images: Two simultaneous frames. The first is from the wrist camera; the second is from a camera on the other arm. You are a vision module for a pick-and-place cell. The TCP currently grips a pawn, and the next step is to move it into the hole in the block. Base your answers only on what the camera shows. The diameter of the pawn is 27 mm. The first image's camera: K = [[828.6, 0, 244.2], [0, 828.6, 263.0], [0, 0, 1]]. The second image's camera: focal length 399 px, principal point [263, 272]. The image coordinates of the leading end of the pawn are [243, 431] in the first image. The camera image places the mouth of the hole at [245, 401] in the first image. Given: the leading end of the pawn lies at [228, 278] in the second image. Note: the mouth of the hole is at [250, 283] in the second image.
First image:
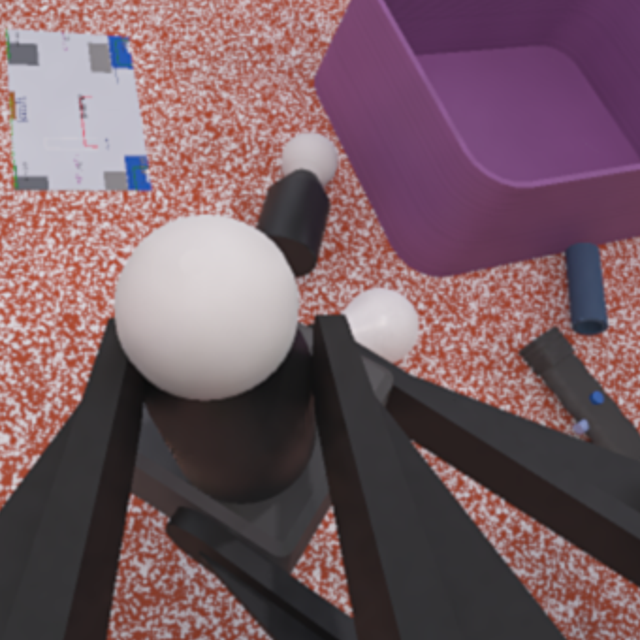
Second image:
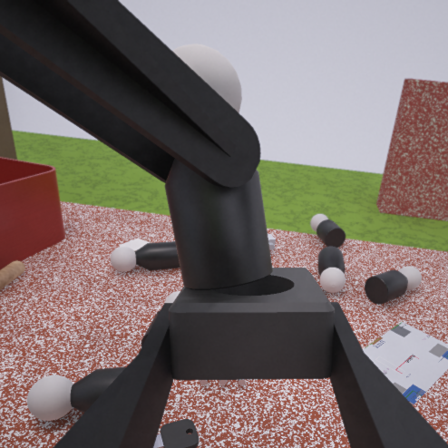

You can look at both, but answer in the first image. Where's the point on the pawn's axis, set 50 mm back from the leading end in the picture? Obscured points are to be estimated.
[209, 314]

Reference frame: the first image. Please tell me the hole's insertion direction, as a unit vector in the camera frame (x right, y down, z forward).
[-0.01, 0.59, 0.81]

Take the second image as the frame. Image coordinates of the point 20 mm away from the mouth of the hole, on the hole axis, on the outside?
[250, 219]

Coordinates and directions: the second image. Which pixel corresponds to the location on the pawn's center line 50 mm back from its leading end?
[199, 103]

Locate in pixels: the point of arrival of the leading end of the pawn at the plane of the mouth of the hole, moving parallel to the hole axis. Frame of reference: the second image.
[228, 286]

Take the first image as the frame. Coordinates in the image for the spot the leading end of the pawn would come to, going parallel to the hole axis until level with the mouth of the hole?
[243, 437]

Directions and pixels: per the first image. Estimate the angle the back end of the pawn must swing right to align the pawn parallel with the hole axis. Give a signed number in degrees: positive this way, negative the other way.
+6

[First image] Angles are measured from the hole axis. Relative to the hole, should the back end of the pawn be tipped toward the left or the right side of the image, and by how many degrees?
Toward the right side, 6 degrees

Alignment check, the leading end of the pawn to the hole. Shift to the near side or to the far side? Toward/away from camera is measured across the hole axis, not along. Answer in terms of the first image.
far side

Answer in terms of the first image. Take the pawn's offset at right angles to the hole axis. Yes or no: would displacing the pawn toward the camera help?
No

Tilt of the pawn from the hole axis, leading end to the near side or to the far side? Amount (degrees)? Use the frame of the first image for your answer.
far side, 7°

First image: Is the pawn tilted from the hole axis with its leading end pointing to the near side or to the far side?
far side

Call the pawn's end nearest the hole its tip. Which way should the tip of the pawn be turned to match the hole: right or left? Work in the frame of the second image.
Left

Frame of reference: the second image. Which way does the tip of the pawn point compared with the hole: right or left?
Right
